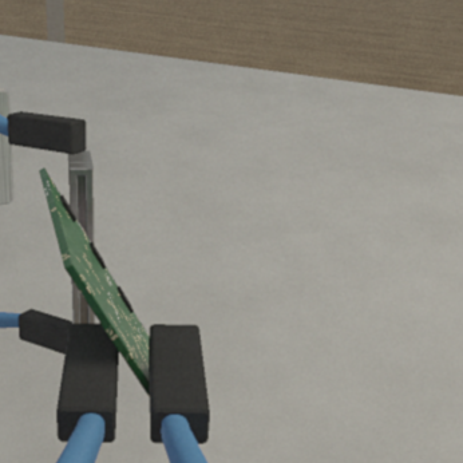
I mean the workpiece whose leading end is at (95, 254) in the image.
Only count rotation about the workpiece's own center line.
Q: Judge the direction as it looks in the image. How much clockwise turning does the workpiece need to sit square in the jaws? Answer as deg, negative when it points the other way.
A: 29

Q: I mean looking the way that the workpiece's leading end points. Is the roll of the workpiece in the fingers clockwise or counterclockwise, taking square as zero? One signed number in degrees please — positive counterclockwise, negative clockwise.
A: 29

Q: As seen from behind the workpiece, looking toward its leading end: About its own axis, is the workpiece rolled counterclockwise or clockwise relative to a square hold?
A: Counterclockwise

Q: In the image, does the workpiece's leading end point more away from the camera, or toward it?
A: Away

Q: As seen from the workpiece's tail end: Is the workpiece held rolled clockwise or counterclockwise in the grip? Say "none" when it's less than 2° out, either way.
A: Counterclockwise
